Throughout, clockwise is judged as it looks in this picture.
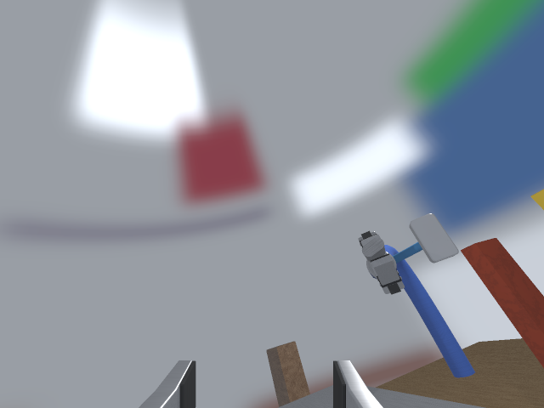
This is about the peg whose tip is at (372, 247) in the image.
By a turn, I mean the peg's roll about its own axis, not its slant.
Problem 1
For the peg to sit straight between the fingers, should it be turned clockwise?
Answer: Yes
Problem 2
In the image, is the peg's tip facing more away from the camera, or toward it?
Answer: Toward
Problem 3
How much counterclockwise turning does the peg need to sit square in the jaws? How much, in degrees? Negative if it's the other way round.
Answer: -15
